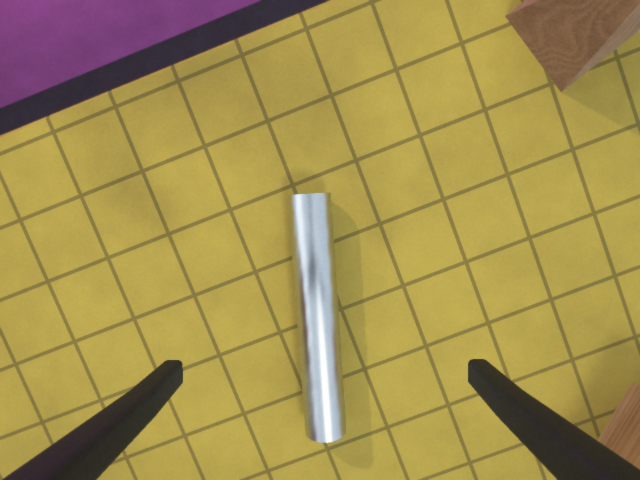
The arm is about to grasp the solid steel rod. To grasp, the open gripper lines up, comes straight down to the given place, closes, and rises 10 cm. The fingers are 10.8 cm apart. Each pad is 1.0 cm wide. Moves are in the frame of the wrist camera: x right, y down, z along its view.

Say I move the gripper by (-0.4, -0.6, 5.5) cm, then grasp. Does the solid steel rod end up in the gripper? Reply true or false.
false

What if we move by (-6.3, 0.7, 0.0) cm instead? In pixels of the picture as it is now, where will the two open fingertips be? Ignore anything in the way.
(16, 390) and (300, 389)

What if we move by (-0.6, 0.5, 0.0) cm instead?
(167, 386) and (452, 386)

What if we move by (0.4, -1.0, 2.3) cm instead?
(210, 332) and (458, 331)

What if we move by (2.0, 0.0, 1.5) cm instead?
(242, 360) and (502, 360)

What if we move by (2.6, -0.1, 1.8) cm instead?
(258, 355) and (513, 354)
